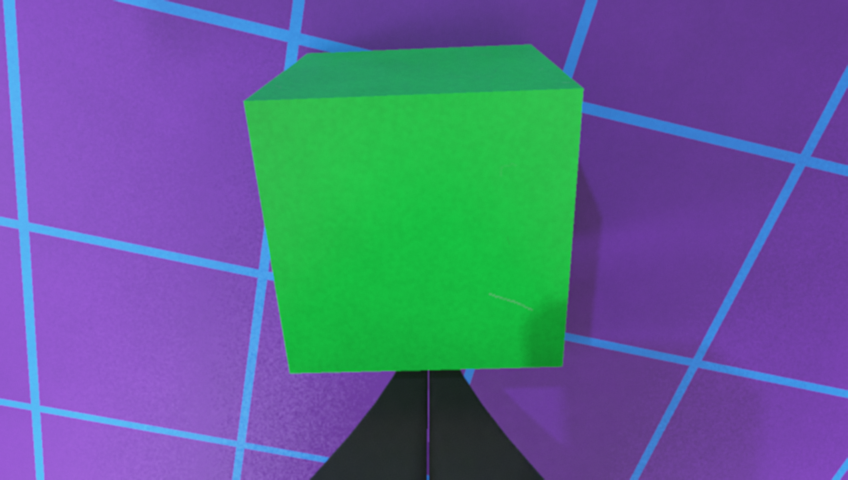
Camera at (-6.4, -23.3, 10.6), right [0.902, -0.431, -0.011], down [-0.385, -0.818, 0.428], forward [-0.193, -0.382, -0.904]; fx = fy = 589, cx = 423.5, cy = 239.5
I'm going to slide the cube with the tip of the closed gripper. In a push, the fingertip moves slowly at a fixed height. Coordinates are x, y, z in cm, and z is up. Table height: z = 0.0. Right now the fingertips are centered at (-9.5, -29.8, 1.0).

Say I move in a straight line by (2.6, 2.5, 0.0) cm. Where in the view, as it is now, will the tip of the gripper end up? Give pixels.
(503, 198)

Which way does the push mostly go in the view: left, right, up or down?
up

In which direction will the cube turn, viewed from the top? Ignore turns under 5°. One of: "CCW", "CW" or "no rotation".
CCW
